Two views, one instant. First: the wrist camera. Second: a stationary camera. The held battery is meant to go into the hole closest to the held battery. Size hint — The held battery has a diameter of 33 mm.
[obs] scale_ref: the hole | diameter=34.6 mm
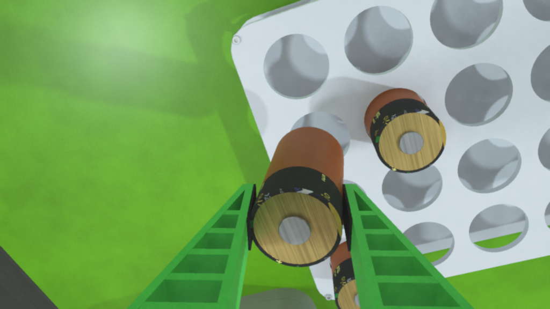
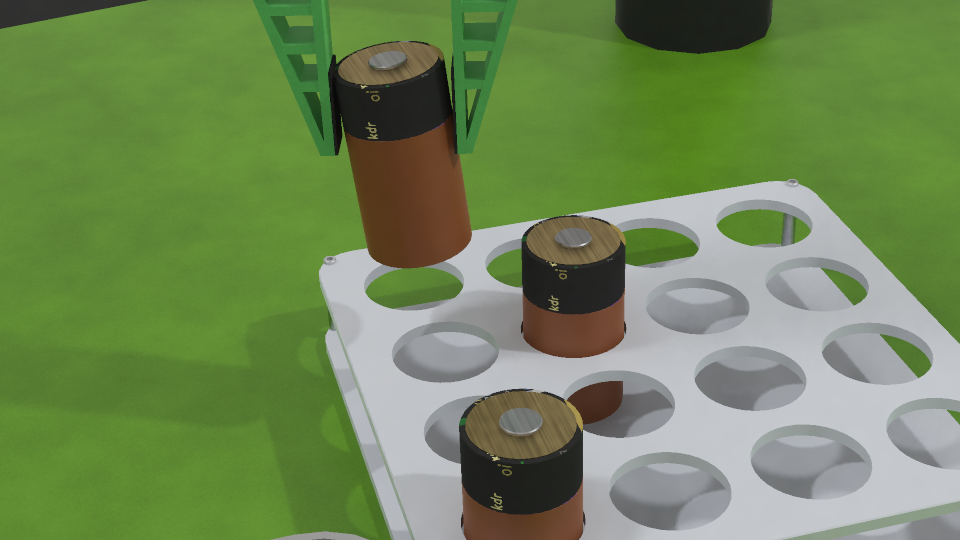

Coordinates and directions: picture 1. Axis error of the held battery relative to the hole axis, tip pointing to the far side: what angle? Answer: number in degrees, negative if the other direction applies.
1
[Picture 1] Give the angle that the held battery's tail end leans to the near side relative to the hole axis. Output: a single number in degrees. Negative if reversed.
1
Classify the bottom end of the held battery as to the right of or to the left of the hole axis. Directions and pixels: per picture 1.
Left
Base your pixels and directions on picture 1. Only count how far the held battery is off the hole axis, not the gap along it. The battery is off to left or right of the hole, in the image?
Left
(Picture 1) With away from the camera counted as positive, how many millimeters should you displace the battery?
6.6 mm
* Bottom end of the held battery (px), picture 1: [309, 158]
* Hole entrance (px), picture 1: [319, 140]
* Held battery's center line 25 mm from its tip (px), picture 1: [304, 182]
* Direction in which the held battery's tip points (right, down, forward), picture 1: [0.16, -0.40, 0.90]
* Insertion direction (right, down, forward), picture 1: [0.05, -0.41, 0.91]
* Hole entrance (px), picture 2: [445, 351]
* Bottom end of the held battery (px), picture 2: [420, 241]
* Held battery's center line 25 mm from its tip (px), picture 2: [407, 171]
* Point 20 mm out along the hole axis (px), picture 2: [442, 298]
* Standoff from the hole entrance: 37.5 mm
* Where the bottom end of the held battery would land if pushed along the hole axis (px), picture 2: [425, 340]
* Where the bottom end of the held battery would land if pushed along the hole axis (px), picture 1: [307, 130]
